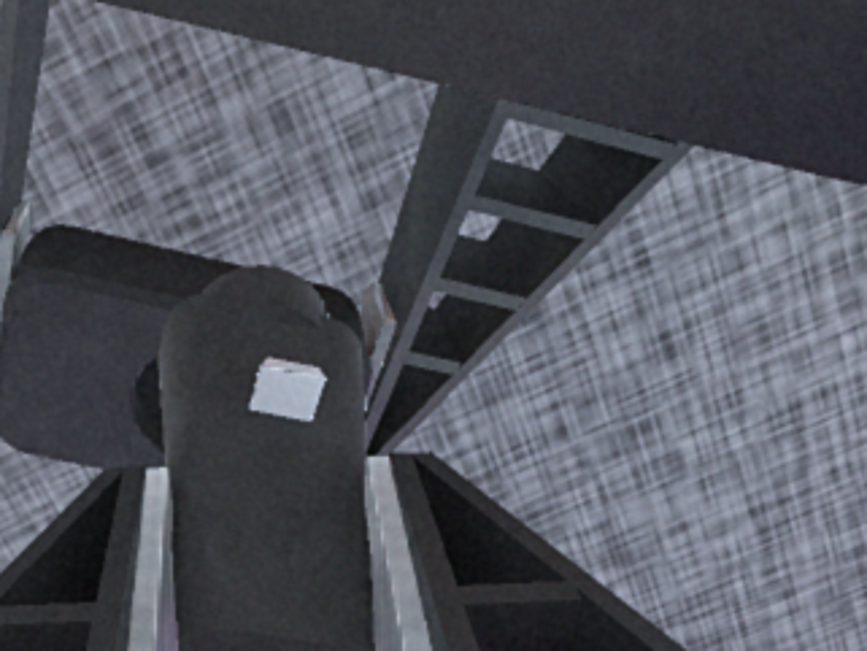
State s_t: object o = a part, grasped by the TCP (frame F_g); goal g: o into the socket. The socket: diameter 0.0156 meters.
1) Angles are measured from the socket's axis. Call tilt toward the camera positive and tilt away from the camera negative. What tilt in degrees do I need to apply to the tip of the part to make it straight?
-2°

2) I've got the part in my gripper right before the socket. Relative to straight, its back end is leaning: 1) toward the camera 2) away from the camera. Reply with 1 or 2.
2

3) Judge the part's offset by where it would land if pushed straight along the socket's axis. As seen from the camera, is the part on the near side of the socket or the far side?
near

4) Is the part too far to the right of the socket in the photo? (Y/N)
Y
